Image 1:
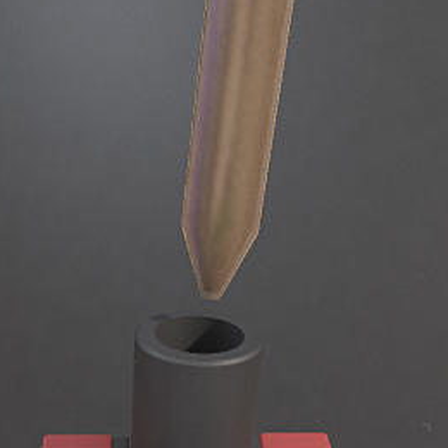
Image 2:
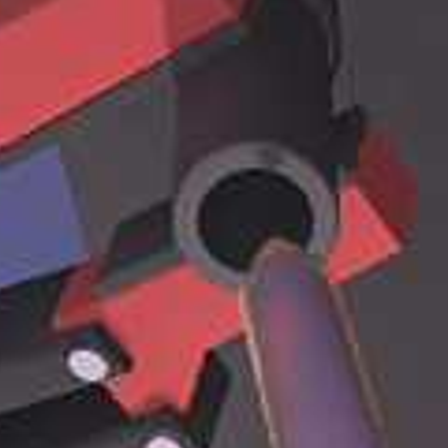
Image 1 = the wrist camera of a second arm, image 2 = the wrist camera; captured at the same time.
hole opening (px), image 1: (199,334)
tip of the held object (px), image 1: (210,297)
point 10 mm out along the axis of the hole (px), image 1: (205,255)
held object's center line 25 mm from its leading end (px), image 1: (240,71)
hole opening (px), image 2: (255,222)
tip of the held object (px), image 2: (275,248)
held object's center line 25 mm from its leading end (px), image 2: (316,399)
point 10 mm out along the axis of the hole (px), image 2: (256,279)
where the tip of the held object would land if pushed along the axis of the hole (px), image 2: (275,224)
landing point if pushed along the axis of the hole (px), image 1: (207,329)

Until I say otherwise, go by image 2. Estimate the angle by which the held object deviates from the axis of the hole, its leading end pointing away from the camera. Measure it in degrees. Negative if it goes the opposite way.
1

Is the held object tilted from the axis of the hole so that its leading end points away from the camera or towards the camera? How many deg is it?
away, 1 degree

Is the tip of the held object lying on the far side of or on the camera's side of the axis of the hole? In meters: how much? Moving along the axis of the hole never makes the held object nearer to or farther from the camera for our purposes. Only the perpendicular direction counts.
far side, 0.0002 m

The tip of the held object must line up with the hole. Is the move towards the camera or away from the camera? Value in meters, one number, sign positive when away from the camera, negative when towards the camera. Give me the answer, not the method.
-0.0002

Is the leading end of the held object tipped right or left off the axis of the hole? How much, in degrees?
left, 7 degrees

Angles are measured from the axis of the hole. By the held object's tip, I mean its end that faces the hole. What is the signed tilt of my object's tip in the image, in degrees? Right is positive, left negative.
-7°

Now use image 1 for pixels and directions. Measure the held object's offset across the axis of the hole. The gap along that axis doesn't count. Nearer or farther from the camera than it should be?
farther
